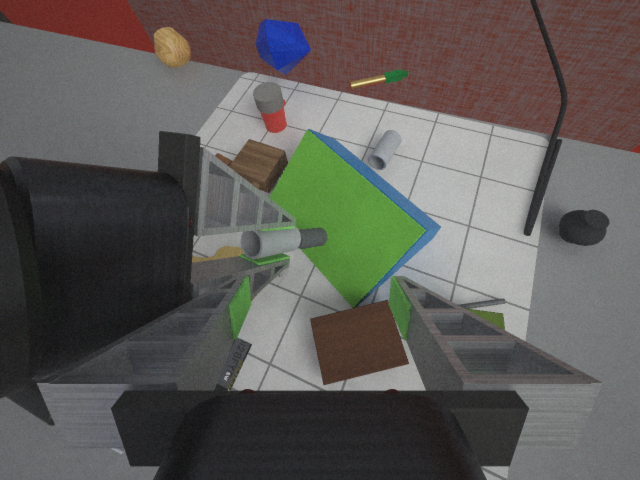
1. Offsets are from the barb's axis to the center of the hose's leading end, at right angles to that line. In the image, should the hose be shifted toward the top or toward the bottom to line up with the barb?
Toward the bottom
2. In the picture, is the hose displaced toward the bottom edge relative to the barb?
No
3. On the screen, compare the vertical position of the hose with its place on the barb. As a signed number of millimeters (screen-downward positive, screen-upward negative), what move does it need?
+2.4 mm
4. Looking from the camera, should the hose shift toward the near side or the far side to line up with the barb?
Far side
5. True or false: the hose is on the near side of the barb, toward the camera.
True
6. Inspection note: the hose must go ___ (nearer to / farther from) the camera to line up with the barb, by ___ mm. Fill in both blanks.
Farther from, 3.6 mm
